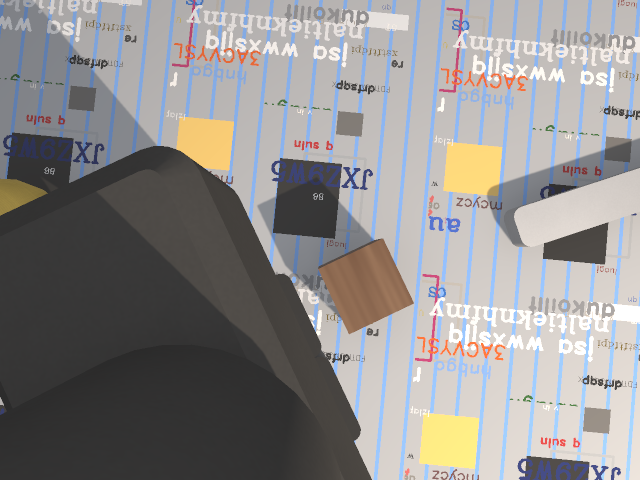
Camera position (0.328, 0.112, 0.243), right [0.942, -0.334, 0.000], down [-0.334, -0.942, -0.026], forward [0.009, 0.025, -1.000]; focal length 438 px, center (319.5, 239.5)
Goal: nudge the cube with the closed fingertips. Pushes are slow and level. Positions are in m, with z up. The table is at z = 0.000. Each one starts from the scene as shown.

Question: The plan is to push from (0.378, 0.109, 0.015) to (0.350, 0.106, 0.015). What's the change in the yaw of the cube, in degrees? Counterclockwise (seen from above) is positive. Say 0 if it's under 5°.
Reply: 25

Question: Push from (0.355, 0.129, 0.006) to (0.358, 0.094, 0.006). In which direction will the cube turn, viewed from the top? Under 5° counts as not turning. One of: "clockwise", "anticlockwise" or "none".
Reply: clockwise

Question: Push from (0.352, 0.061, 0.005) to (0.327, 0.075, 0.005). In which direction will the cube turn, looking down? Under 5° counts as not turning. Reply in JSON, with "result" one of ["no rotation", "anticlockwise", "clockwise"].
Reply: {"result": "clockwise"}

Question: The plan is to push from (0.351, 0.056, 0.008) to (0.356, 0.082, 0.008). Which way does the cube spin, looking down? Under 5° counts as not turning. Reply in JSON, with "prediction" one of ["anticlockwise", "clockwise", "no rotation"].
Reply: {"prediction": "anticlockwise"}
